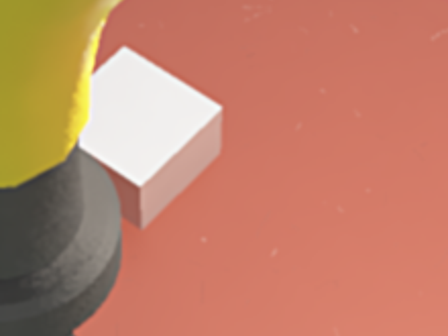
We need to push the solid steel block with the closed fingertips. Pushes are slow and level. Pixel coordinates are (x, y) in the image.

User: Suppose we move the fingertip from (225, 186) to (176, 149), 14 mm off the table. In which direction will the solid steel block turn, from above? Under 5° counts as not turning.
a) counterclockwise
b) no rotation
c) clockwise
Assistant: a
